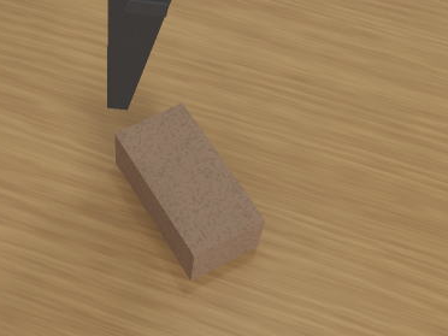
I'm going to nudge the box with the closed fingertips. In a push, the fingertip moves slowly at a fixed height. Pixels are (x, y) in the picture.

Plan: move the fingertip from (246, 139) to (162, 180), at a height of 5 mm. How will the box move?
It slides, and turns counterclockwise by about 35° (seen from above).
